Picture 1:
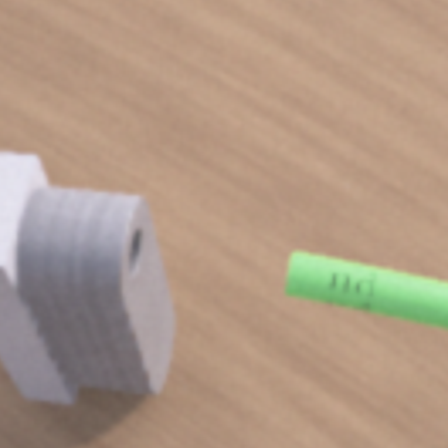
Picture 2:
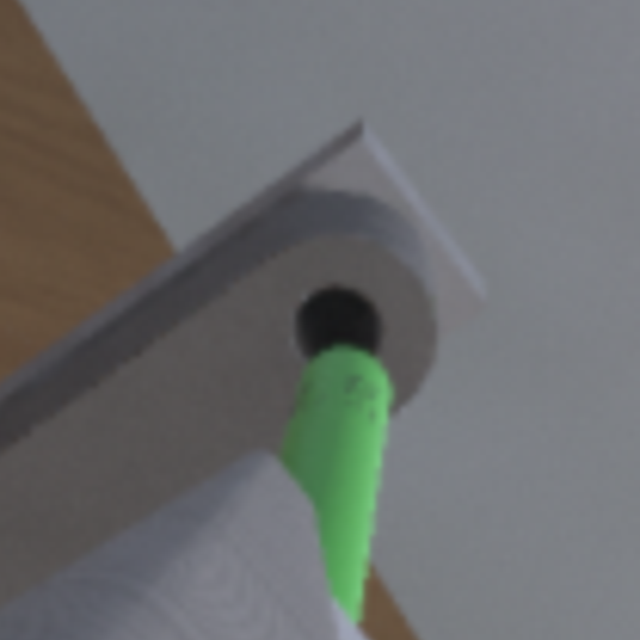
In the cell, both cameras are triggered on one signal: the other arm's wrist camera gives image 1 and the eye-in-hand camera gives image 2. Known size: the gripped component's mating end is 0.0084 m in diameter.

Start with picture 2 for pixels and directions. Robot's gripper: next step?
Swing the gripped component's rear end 3 degrees right, pivoting on its tip. Move the gripped component 0.001 m left and 0.003 m away from the camera. Then push it straight in.
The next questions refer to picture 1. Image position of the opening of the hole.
[135, 253]
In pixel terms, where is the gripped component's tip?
[290, 273]
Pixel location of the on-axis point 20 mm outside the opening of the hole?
[238, 266]
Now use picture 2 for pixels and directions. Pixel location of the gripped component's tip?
[344, 391]
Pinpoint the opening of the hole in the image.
[335, 330]
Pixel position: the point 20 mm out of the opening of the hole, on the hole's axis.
[331, 386]
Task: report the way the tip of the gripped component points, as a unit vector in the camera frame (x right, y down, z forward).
[0.05, -0.20, 0.98]
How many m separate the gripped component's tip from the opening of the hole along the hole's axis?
0.030 m
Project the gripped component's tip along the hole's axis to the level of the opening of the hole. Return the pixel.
[348, 305]
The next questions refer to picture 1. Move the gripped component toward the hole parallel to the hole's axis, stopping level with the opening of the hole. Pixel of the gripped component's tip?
[132, 252]
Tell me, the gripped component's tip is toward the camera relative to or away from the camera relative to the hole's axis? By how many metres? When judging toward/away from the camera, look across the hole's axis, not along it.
Toward, 0.003 m
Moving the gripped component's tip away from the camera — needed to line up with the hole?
Yes
